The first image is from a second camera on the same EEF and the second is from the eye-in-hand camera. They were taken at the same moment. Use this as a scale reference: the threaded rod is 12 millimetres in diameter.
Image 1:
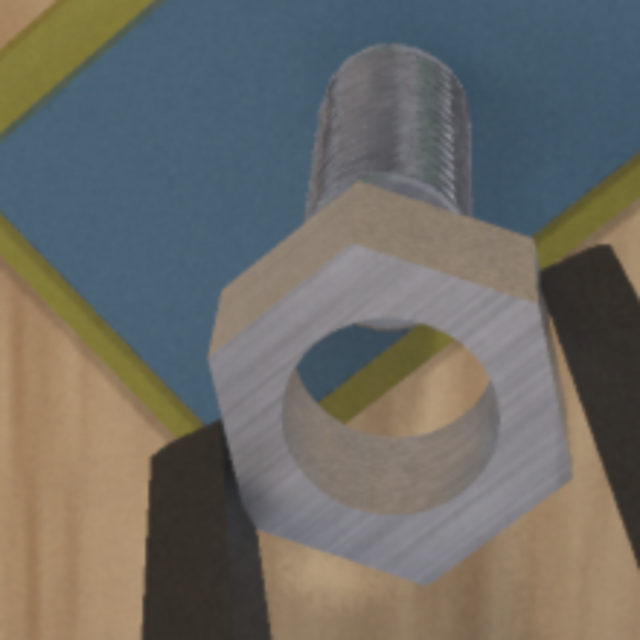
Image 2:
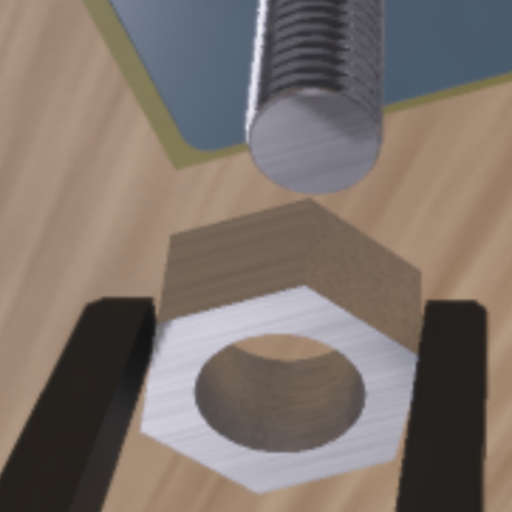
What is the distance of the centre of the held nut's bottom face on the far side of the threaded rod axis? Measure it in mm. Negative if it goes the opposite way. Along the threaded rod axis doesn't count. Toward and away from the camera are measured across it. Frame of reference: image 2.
1.3

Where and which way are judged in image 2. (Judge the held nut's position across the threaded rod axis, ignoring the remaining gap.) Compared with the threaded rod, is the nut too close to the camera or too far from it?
Too far

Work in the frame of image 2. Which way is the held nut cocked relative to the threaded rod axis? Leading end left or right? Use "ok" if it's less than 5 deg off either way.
ok

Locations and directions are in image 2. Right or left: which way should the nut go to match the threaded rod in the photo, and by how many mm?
Right, 1.3 mm

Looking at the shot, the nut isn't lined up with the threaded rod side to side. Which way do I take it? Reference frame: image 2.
Right
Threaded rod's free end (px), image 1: (386, 254)
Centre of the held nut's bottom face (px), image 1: (393, 344)
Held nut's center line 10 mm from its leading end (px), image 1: (390, 416)
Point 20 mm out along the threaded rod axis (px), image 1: (379, 377)
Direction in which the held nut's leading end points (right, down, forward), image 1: [0.13, -0.31, 0.94]
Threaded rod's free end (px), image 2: (314, 145)
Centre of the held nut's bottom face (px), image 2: (287, 303)
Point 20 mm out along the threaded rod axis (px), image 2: (304, 301)
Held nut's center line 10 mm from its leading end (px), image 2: (280, 393)
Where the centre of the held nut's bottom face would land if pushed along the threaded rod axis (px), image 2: (298, 156)
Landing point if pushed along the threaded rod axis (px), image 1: (399, 232)
